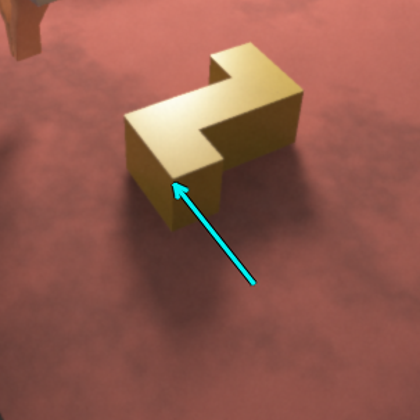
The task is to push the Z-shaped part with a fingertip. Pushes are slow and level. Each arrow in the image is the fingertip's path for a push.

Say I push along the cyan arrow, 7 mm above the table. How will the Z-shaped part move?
It slides, and turns clockwise by about 25° (seen from above).
